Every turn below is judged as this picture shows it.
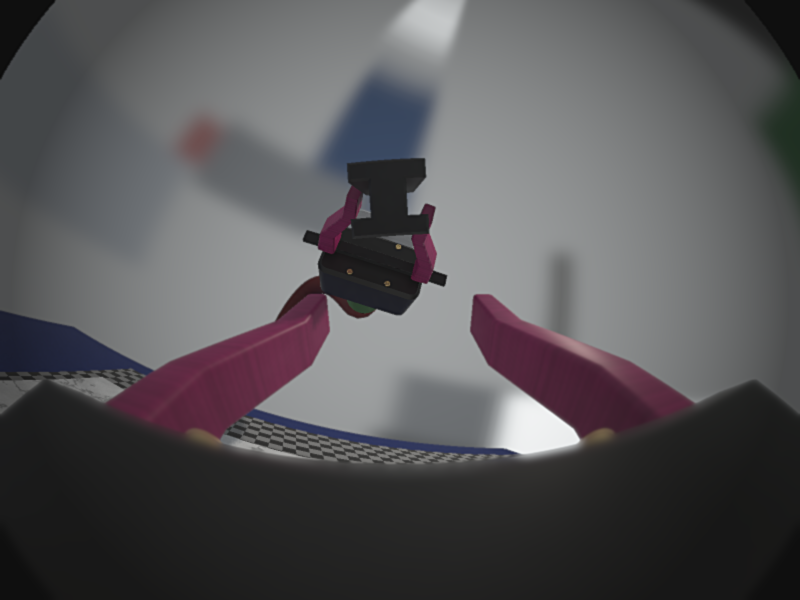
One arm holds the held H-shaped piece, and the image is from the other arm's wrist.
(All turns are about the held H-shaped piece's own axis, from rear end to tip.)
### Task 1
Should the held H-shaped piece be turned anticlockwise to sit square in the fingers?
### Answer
No
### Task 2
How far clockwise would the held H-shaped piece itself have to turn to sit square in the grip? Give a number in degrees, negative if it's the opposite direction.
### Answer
22.3
